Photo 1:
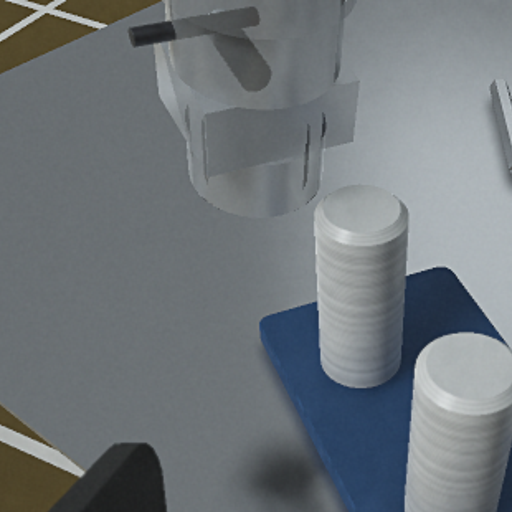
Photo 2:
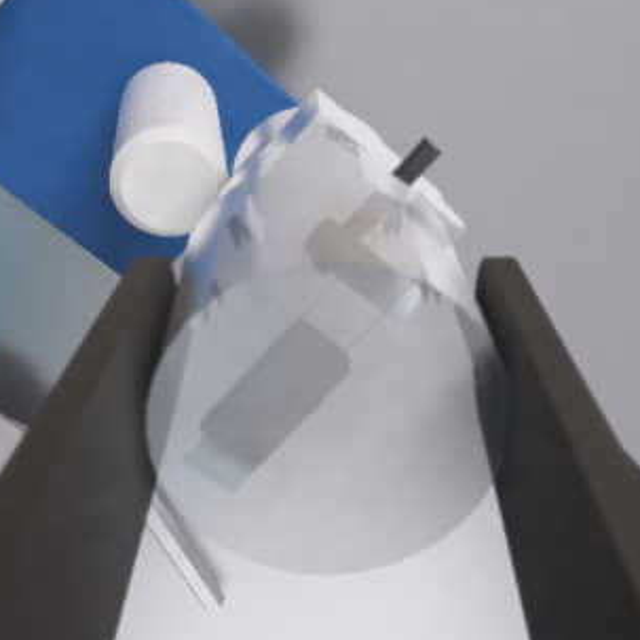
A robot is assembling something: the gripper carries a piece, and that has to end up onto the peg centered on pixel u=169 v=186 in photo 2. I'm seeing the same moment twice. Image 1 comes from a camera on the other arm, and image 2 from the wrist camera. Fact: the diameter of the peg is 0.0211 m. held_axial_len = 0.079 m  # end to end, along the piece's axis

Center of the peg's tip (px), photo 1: (361, 208)
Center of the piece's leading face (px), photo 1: (256, 172)
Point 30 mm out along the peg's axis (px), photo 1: (362, 81)
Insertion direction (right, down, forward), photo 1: [-0.05, 0.63, 0.77]
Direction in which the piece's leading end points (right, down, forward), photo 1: [-0.14, 0.56, 0.82]
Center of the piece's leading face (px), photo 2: (312, 184)
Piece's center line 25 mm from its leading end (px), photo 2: (316, 235)
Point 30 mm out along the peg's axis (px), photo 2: (170, 259)
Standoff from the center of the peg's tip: 1.9 mm
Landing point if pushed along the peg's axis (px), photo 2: (311, 180)
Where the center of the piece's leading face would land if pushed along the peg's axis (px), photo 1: (257, 179)

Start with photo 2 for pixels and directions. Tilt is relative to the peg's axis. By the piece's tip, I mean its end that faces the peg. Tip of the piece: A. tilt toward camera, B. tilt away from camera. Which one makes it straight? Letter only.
A

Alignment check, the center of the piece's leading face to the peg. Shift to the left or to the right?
Left

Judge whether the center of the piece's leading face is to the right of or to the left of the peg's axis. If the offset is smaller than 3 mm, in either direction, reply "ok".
Right

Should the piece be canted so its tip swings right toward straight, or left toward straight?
Left

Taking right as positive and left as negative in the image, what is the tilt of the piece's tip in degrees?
6°

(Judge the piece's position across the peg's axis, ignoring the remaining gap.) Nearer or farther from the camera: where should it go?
nearer
